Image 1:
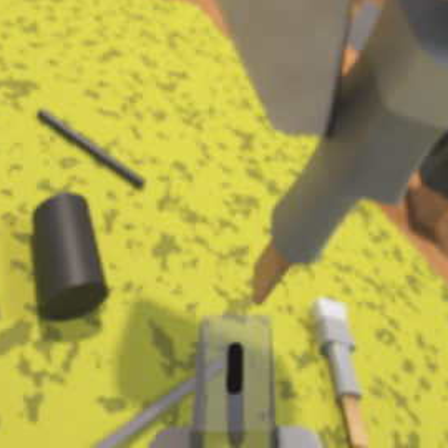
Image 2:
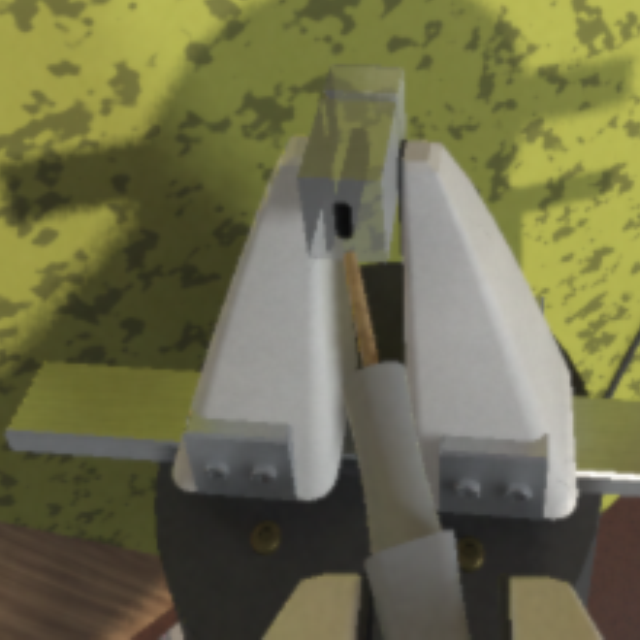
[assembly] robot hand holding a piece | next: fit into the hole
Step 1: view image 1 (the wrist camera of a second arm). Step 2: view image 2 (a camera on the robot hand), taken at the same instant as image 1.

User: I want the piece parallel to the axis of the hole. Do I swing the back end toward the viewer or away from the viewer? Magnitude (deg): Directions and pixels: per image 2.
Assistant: Toward, 5.0 degrees

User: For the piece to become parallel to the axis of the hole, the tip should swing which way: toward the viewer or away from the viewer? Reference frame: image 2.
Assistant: Away

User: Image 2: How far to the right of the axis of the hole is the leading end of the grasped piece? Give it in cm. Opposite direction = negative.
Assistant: 0.20

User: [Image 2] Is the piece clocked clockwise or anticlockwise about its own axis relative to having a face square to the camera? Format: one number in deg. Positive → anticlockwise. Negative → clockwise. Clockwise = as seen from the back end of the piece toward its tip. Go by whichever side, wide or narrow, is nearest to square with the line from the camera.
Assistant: -2.1

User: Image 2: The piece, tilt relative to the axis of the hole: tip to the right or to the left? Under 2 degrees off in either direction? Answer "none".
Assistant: Left

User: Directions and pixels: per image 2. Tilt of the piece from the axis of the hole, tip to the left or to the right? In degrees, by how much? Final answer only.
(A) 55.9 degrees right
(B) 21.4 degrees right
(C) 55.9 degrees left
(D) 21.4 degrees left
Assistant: D

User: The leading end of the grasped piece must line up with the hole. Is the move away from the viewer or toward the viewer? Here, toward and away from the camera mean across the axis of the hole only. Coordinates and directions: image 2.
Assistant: Away

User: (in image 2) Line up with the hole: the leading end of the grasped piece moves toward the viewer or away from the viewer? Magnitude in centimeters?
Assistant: Away, 0.56 cm
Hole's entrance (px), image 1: [234, 367]
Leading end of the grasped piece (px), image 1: [257, 283]
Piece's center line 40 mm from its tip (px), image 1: [410, 72]
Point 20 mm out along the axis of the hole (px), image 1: [232, 268]
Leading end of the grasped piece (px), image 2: [350, 265]
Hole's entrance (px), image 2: [343, 221]
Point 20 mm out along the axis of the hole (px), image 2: [309, 367]
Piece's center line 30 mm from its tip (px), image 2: [412, 571]
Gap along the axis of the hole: 1.05 cm
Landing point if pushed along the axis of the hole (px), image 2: [365, 195]
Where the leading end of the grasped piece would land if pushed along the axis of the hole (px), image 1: [257, 331]
